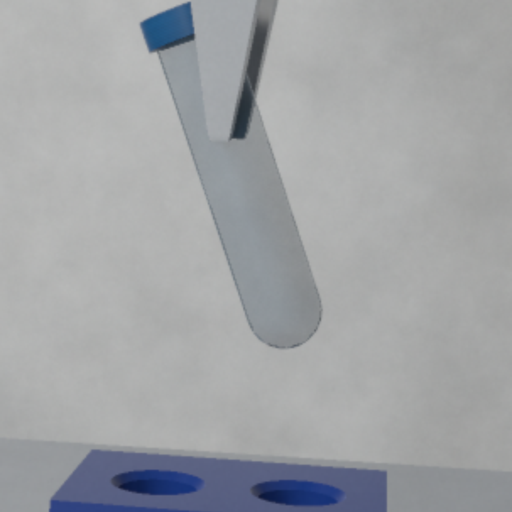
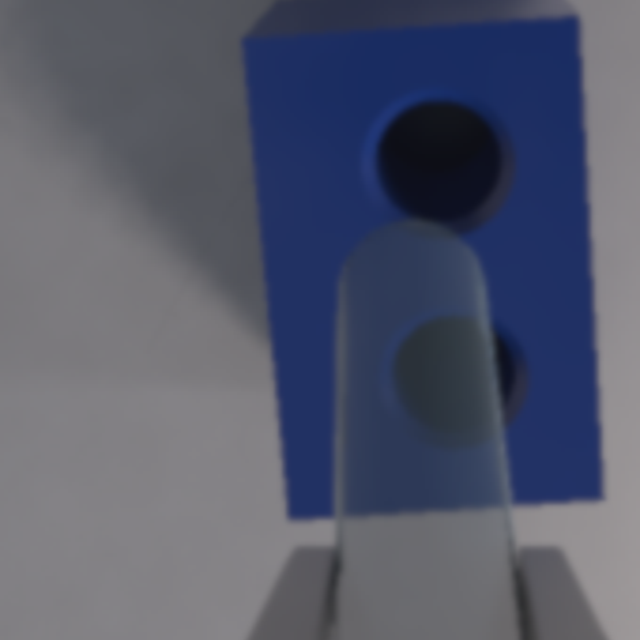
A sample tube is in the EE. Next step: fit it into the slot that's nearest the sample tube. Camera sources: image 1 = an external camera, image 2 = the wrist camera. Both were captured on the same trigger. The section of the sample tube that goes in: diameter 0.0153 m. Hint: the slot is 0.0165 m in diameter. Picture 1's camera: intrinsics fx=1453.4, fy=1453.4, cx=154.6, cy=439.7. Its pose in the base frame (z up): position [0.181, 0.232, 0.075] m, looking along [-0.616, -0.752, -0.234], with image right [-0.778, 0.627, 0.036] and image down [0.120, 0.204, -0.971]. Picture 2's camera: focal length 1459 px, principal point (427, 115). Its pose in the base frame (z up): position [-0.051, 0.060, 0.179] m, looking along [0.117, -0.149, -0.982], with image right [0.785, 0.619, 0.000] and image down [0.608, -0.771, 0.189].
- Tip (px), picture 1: (295, 345)
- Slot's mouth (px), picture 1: (298, 492)
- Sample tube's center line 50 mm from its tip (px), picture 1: (216, 107)
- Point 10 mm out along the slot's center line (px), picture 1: (301, 445)
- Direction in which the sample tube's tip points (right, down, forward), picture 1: [0.33, 0.93, 0.18]
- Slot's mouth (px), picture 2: (438, 164)
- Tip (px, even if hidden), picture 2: (409, 249)
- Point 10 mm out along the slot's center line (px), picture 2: (439, 183)
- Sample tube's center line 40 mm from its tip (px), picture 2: (424, 535)
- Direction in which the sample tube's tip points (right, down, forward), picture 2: [-0.04, -0.53, 0.85]
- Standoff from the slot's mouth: 29.8 mm
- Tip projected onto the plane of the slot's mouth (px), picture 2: (412, 185)
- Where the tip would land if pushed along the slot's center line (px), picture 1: (287, 487)

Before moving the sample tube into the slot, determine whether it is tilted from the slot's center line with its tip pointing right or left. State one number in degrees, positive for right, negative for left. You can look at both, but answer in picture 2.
-2

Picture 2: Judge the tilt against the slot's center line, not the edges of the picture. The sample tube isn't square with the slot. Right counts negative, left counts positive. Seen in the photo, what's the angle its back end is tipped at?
-2°

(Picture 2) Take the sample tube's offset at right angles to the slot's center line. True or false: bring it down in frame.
False

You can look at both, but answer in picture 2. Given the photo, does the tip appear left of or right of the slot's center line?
Left

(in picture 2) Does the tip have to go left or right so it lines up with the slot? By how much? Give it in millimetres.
Right, 3.4 mm

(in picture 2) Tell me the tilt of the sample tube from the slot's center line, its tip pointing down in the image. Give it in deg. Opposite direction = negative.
-21

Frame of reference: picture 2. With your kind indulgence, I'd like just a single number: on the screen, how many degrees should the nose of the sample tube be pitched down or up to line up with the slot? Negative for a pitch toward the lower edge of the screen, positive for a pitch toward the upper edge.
-21°
